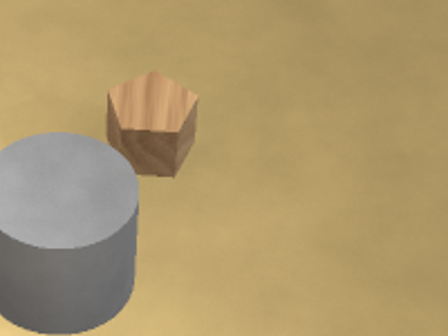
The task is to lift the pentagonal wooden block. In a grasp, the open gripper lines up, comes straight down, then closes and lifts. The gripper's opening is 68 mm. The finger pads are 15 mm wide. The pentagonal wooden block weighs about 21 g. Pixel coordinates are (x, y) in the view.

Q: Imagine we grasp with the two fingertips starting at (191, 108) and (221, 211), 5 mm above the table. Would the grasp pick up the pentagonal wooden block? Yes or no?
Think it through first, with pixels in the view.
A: Way in: clear.
The fingers overlap it by 25 mm from their tips.
They only catch its edge, so the first finger pushes it aside.
Answer: No
